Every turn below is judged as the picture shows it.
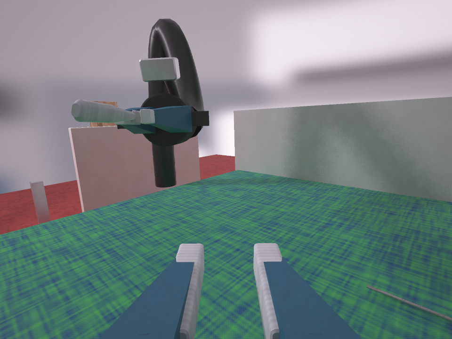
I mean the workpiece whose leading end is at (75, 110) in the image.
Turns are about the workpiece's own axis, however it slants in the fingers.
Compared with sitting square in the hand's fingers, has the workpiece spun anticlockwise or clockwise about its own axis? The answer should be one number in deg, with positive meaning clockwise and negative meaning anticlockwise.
15.4

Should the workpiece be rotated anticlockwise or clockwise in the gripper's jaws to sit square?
Anticlockwise
